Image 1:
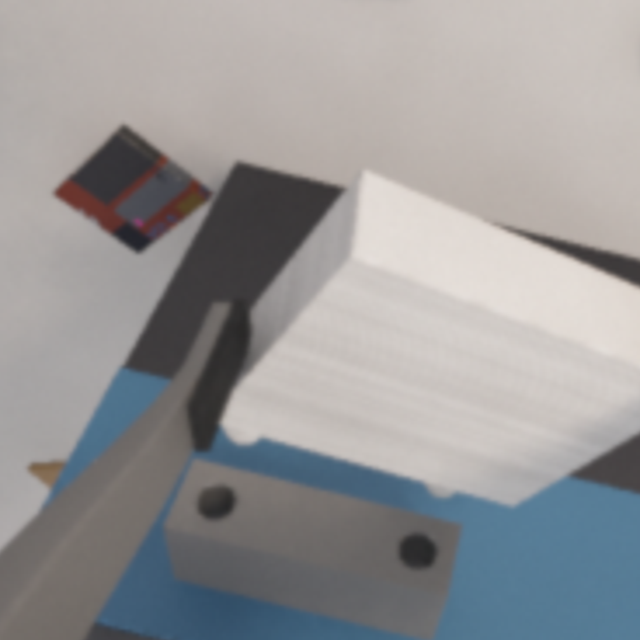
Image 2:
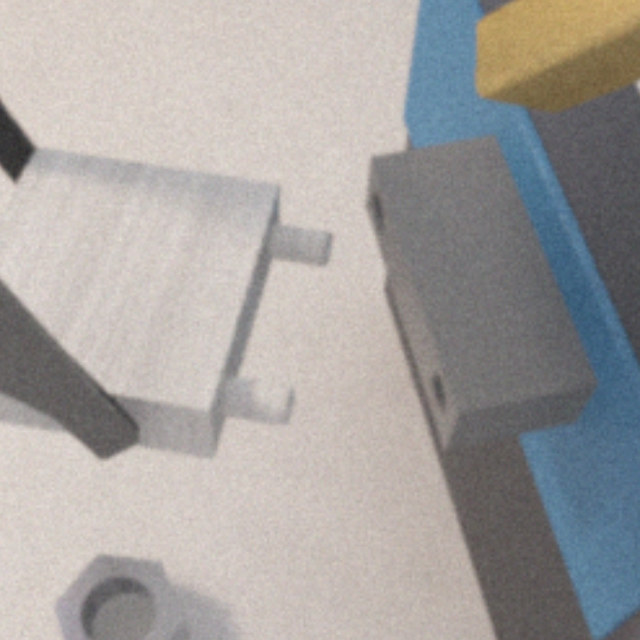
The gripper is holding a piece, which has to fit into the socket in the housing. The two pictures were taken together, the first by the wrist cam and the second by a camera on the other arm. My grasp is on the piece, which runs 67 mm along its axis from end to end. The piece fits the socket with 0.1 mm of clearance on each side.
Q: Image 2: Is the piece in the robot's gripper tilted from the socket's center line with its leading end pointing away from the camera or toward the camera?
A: Toward
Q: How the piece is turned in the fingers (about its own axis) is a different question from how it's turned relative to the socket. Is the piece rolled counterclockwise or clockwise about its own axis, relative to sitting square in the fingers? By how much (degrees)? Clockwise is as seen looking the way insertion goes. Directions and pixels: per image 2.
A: Counterclockwise, 1 degree
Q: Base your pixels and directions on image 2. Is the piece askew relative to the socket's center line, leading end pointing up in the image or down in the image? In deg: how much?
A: Down, 20 degrees
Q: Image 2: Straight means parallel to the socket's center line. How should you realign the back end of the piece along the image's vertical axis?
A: Tilt it down
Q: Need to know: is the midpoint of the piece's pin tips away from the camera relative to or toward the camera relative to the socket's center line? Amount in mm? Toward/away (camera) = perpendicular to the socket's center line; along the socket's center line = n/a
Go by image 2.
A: Away, 7.7 mm
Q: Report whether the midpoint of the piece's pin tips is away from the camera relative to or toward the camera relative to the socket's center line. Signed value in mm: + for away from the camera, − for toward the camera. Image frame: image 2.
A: 7.7
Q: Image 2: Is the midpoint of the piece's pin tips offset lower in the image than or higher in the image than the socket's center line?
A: Lower
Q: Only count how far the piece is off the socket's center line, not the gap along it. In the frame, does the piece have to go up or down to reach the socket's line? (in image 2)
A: It has to go up in the frame.
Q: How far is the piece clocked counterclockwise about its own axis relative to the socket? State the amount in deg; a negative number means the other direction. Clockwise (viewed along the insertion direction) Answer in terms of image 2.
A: 11
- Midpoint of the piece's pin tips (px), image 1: (344, 454)
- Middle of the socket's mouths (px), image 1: (317, 525)
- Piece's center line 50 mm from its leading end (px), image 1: (483, 339)
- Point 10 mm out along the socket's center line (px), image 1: (318, 503)
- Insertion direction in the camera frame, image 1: [-0.16, 0.66, 0.74]
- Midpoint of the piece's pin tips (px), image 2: (311, 323)
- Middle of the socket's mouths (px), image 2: (406, 299)
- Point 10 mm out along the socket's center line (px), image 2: (356, 308)
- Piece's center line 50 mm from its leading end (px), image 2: (71, 283)
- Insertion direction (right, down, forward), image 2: [0.97, -0.20, 0.11]
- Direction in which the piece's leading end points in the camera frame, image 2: [0.98, 0.17, -0.08]
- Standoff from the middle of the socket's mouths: 18.1 mm
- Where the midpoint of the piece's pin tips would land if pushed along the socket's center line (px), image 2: (398, 306)
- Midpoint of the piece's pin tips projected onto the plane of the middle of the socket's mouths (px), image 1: (340, 497)
